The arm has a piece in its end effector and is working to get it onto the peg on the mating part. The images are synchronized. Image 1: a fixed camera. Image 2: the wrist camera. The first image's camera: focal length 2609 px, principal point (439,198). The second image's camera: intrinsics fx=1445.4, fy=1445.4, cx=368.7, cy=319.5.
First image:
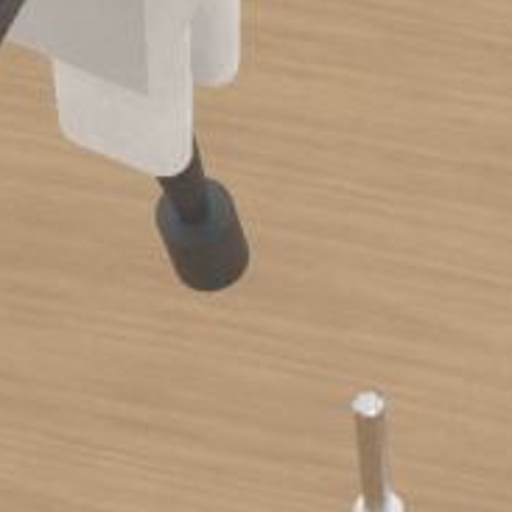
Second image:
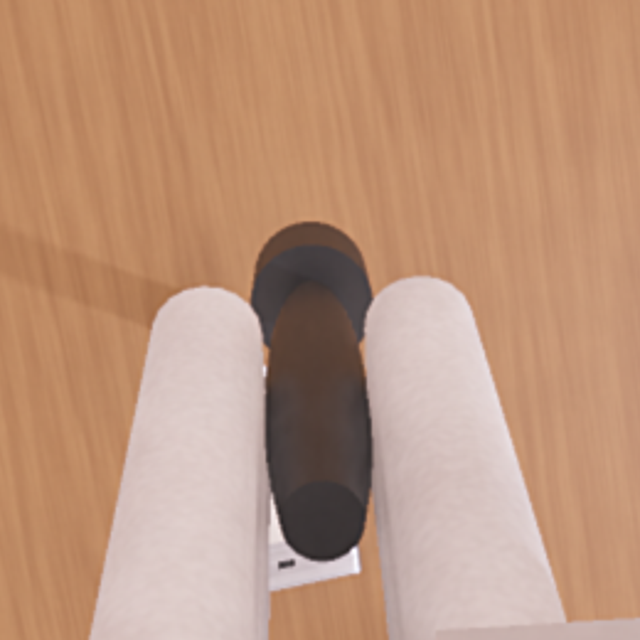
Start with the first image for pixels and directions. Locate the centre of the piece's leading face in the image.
(211,258)
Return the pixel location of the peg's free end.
(367,402)
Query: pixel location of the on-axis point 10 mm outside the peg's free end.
(364,369)
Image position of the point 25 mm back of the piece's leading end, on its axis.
(186,190)
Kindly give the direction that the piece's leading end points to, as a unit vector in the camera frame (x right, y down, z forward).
[0.10, 0.49, 0.87]
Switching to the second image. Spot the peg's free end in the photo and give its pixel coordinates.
(284,433)
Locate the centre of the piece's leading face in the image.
(310,276)
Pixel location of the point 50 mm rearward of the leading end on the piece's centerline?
(315,380)
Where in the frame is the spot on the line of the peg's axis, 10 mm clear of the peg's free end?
(299,450)
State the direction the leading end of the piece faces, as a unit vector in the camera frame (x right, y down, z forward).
[-0.05, -0.22, 0.97]
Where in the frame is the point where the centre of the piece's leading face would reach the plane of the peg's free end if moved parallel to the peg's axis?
(262,245)
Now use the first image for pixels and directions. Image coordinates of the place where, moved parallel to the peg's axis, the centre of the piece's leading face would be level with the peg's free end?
(228,363)
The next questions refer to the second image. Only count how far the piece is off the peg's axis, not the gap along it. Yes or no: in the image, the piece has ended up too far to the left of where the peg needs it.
Yes
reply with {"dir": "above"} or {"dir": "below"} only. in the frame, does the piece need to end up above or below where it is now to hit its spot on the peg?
{"dir": "below"}
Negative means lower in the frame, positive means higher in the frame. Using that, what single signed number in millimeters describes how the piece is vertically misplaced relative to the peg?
+28 mm
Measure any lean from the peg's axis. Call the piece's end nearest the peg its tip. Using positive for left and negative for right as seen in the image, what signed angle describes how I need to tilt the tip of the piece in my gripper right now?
12°
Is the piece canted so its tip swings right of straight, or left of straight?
Right
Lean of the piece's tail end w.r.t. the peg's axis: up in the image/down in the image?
down
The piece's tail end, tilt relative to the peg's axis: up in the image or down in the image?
down
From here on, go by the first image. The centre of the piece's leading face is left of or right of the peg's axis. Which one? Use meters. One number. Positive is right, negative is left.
-0.025
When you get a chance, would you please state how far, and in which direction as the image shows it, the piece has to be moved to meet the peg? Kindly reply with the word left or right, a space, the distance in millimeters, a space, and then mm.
right 25 mm
